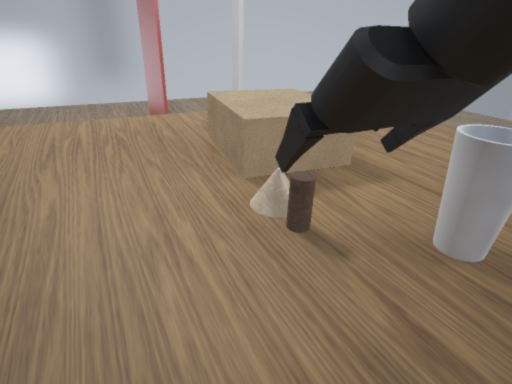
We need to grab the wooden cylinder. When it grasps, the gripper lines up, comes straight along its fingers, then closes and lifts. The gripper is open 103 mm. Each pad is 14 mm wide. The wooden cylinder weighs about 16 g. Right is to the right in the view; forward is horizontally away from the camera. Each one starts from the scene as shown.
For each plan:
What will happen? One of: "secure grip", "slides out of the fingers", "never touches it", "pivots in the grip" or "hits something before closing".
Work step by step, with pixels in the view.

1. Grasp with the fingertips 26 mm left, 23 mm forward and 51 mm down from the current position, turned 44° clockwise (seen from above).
Open fingertips: [244, 189] and [353, 206]
Their height above the table: 41 mm
Way in: clear.
The fingers overlap it by 3 mm from their tips.
They meet a corner or a slope.
That's too steep for friction to hold.
Answer: slides out of the fingers

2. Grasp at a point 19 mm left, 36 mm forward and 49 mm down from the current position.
Open fingertips: [254, 199] and [342, 179]
Their height above the table: 43 mm
Way in: clear.
The fingers overlap it by 18 mm from their tips.
Width at the pads: 23 mm
Once gripped, the pads press on it head-on.
Weight: about 16 g
Center of mass: [300, 202]
The pads can hold that.
Answer: secure grip

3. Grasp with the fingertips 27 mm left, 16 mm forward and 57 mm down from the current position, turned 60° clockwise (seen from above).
Open fingertips: [248, 191] and [350, 222]
Their height above the table: 35 mm
Way in: clear.
Between the pads: nothing. They close 5 mm to the side of it.
Answer: never touches it

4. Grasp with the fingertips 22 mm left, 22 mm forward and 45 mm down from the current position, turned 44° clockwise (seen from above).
Open fingertips: [248, 184] and [359, 200]
Their height above the table: 47 mm
Way in: clear.
The fingers overlap it by 4 mm from their tips.
They meet a corner or a slope.
That's too steep for friction to hold.
Answer: slides out of the fingers

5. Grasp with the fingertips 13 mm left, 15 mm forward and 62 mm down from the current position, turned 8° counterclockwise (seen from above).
Open fingertips: [266, 228] and [346, 197]
Their height above the table: 30 mm
Way in: clear.
Between the pads: nothing. They close 5 mm to the side of it.
Answer: never touches it

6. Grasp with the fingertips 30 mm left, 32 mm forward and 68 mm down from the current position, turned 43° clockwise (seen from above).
Open fingertips: [240, 200] and [343, 216]
Their height above the table: 24 mm
Way in: clear.
The fingers overlap it by 15 mm from their tips.
Width at the pads: 23 mm
Once gripped, the pads press on it about 15° from head-on.
Weight: about 16 g
Center of mass: [300, 202]
The pads can hold that.
Answer: secure grip

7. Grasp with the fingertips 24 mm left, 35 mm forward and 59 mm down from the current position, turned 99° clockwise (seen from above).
Open fingertips: [276, 177] and [322, 226]
Their height above the table: 33 mm
Way in: a finger hits the cone at [277, 169].
Answer: hits something before closing
